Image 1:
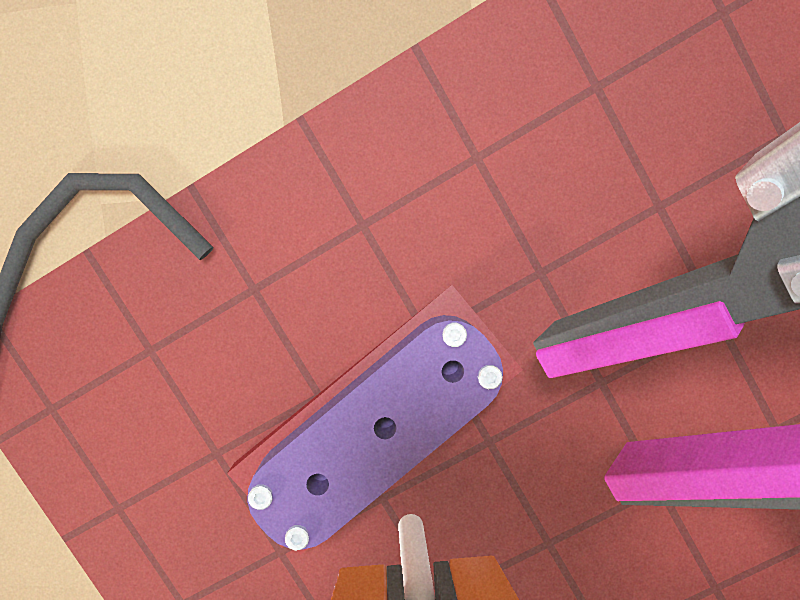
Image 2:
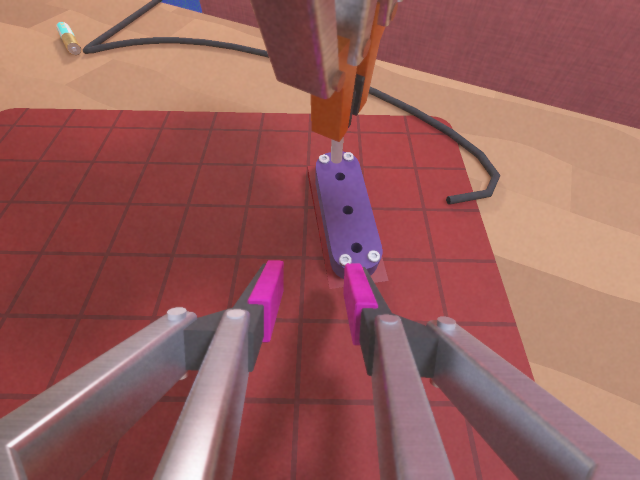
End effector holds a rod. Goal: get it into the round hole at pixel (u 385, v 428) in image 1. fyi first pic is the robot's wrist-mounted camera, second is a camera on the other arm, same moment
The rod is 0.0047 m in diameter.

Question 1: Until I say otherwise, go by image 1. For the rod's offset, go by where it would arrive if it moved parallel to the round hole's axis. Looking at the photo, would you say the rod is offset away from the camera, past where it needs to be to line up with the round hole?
Yes

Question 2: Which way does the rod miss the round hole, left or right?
right

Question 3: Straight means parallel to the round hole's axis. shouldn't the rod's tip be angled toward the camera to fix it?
no

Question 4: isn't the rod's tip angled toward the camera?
yes

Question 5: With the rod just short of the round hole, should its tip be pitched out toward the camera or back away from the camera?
Back away from the camera
